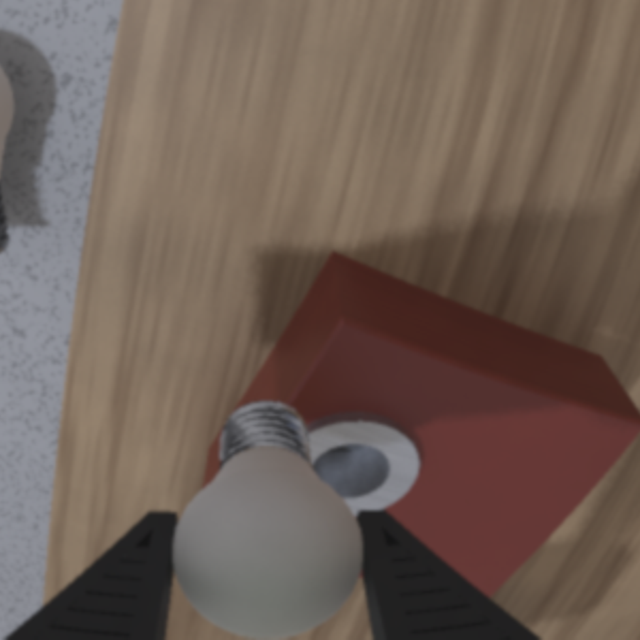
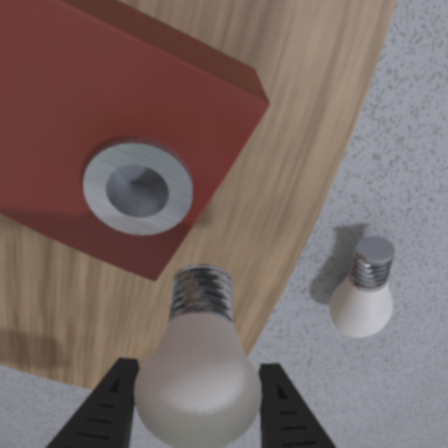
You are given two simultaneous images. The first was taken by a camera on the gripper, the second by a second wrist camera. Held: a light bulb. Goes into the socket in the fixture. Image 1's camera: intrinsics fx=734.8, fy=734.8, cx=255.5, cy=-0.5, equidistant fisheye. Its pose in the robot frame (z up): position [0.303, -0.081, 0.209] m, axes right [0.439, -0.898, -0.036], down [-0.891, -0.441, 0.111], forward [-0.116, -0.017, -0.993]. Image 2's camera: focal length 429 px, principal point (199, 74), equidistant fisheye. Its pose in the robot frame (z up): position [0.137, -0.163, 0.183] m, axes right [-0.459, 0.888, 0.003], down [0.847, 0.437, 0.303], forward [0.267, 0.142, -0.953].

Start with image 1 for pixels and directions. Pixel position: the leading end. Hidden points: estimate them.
(265, 433)
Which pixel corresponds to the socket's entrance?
(350, 472)
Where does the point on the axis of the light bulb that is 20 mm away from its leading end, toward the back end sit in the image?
(266, 494)
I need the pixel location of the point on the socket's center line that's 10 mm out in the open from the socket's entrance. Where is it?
(353, 502)
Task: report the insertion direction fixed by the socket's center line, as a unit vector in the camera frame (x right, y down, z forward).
[0.04, -0.11, 0.99]
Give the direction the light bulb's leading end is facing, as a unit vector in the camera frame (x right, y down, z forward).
[0.00, 0.00, 1.00]
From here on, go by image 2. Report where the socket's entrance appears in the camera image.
(137, 192)
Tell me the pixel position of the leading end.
(202, 280)
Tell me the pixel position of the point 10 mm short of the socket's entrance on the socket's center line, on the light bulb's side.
(132, 213)
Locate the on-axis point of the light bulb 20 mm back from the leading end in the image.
(200, 340)
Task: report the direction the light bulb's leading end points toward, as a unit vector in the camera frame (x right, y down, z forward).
[0.04, -0.41, 0.91]
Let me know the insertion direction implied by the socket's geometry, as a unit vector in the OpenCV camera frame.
[0.00, -0.30, 0.95]
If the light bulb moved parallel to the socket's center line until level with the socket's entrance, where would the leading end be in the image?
(202, 253)
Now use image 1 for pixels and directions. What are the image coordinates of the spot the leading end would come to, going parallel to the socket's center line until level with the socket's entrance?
(266, 398)
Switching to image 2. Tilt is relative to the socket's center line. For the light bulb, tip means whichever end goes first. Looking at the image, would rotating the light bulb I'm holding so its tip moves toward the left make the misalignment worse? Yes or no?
No
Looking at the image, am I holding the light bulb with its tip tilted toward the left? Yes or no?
No
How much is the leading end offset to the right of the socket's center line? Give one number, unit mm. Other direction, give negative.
20
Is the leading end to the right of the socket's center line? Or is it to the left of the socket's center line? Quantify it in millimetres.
Right, 20 mm
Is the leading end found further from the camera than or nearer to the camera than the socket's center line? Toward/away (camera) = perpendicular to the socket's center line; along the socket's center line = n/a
Further
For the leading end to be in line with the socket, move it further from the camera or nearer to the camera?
Nearer
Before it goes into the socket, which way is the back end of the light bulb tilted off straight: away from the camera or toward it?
The back end is tilted 6.5° away from the camera.
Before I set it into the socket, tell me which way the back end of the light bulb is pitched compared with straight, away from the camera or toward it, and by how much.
Away from the camera by 6.5°
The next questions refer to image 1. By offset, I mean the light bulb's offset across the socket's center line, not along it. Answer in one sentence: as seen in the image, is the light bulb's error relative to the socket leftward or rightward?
Its error is leftward.
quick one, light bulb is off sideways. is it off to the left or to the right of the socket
to the left
